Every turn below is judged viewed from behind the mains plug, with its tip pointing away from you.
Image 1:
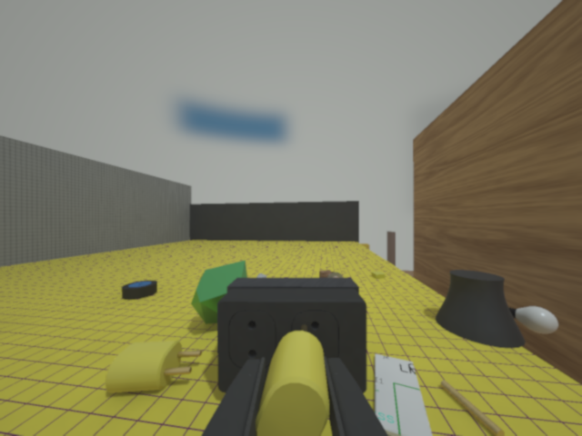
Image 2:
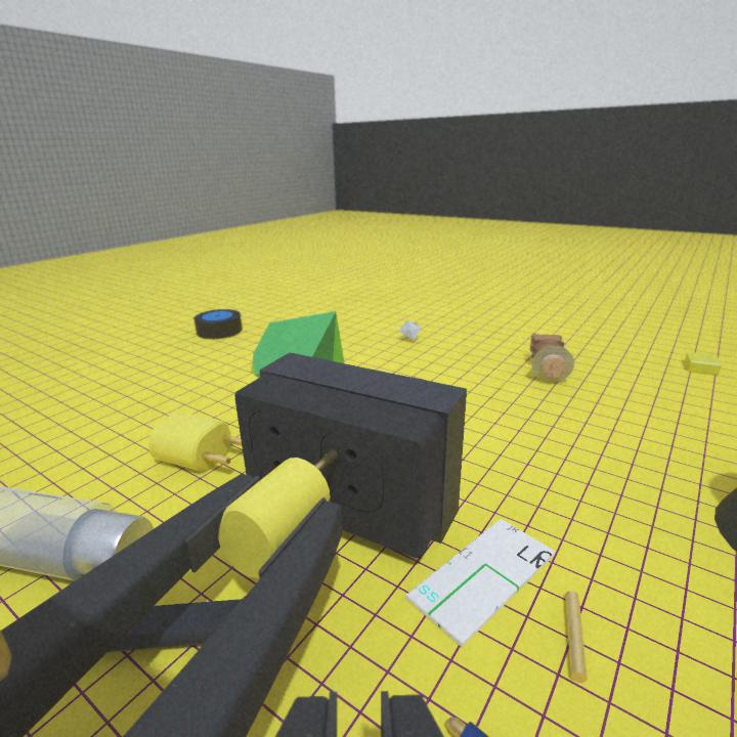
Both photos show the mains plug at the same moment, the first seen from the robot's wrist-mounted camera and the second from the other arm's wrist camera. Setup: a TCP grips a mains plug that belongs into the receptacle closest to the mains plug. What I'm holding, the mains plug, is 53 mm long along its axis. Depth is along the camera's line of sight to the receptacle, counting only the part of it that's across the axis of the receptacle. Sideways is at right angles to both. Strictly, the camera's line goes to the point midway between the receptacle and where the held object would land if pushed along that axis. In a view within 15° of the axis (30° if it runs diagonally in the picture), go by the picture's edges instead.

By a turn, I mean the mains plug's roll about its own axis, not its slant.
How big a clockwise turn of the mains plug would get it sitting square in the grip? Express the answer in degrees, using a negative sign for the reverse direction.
-25
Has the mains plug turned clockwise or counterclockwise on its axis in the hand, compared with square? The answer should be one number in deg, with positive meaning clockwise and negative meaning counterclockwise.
25
